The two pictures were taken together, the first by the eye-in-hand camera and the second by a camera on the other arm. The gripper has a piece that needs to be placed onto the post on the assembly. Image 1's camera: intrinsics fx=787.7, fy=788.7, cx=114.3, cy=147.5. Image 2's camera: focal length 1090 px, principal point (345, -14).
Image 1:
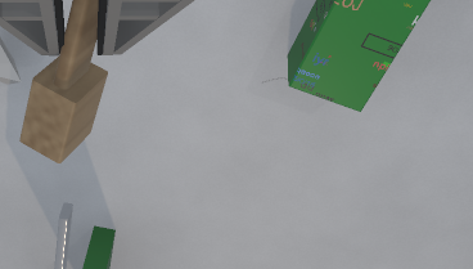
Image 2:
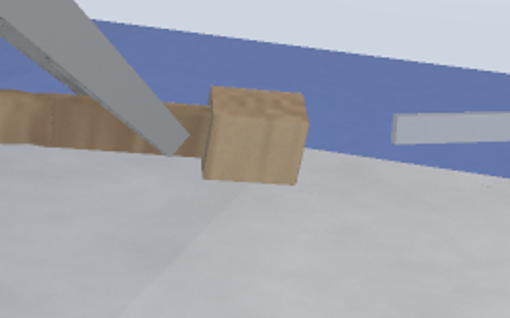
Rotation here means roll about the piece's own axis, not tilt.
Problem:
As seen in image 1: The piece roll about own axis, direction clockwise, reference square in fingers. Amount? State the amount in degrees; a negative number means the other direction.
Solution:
+31

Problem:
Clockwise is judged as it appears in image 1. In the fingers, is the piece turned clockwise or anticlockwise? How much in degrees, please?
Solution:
clockwise, 31 degrees

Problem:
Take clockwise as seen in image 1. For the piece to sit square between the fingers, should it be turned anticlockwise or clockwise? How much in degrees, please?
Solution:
anticlockwise, 31 degrees

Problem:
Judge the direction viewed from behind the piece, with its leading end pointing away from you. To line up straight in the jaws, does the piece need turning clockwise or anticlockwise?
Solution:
anticlockwise
